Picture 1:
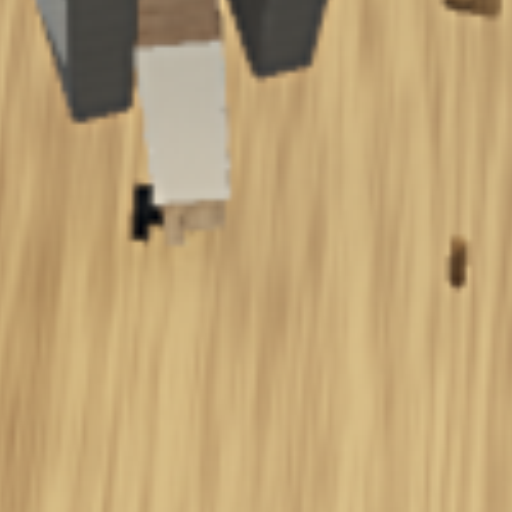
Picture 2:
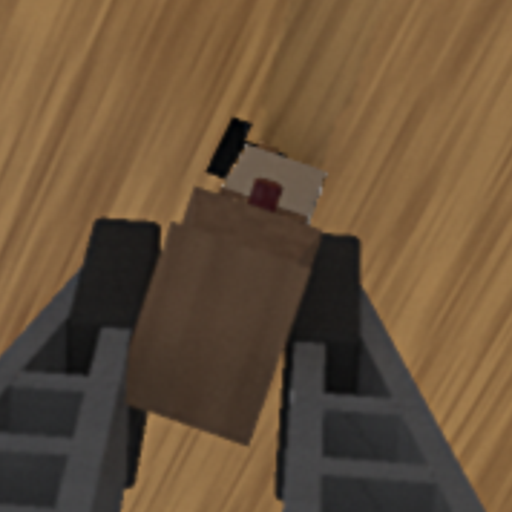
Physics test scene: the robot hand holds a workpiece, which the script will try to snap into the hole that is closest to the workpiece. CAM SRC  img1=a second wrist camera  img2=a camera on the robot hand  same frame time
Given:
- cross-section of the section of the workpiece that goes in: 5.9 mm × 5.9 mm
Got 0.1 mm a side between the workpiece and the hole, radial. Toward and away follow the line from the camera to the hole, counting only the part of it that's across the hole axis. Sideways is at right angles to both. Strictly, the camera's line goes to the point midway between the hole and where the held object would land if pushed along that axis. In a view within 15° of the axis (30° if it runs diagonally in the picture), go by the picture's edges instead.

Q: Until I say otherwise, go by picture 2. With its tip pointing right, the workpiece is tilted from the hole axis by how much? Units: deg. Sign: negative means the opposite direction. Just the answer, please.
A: 7
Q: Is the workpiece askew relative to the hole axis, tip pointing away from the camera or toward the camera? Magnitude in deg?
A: away, 21°
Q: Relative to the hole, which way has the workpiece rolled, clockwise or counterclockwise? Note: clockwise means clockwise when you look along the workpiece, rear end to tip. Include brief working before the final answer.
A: Across its tip, its midline runs from (248, 172) to (312, 193)
Matched to the hole, that would run from (250, 169) to (310, 196)
So it's rolled about 6° counterclockwise
So: counterclockwise
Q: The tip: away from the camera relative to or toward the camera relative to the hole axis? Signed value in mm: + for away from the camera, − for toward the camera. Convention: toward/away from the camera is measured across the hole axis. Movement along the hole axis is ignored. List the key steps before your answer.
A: Picture 2: tip at (280, 182), hole at (250, 155)
Picture 1: tip at (195, 221), hole at (161, 215)
Let g be the gap along the axis, d the offset away from picture 2's camera, and s the offset to the right in picture 2
s ≈ 2.3 mm
In picture 2 it looks 2.8 mm out along the axis: 0.5 g + 0.86 d - 0.01 s = 2.8
In picture 1 it looks 1.1 mm out along the axis: 0.42 g - 0.54 d + 0.73 s = 1.1
Solving: g = 1.6 mm, d = 2.3 mm
So: 2.3
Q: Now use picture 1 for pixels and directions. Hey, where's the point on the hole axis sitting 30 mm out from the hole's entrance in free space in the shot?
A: (238, 73)
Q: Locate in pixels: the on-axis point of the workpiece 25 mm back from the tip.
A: (179, 40)
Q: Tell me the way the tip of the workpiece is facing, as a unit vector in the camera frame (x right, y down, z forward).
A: [0.11, 0.41, 0.91]
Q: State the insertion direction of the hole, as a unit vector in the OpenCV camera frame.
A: [-0.17, 0.16, 0.97]
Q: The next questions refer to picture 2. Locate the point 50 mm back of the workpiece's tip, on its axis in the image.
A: (211, 332)
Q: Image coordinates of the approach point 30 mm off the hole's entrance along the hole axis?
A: (279, 350)
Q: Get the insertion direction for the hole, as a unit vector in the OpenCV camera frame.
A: [-0.05, -0.54, 0.84]
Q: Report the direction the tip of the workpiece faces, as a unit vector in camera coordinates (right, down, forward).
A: [0.14, -0.23, 0.96]
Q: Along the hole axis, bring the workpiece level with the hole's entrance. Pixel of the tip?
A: (278, 173)
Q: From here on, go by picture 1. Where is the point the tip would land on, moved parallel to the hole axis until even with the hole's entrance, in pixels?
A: (191, 227)
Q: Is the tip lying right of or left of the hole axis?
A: right
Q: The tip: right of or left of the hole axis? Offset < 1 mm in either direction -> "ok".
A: right
